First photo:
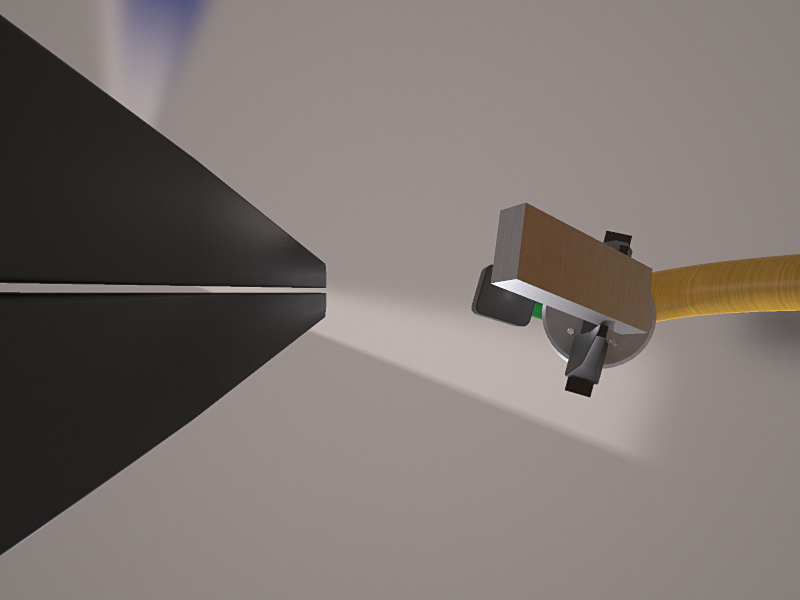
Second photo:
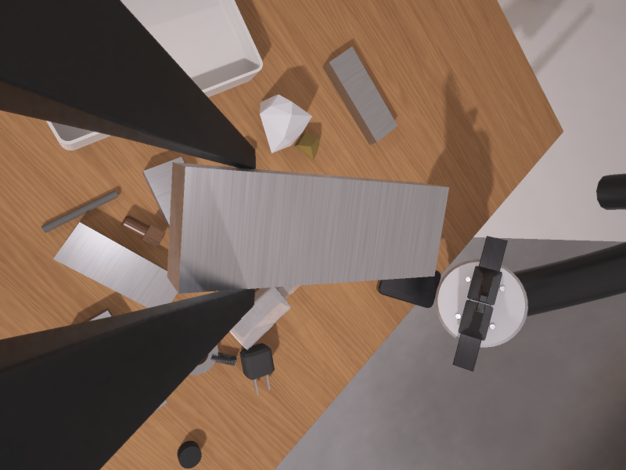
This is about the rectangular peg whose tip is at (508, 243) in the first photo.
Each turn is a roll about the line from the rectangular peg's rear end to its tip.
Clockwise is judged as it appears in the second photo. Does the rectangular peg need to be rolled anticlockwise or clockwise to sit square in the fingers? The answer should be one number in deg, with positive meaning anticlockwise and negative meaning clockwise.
11
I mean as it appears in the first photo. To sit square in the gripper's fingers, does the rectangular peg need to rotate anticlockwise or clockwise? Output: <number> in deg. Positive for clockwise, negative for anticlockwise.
11
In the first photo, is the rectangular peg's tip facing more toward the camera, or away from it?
toward
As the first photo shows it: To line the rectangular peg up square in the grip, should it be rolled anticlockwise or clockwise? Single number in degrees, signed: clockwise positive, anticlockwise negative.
11
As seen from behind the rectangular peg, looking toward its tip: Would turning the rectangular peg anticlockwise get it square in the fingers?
yes
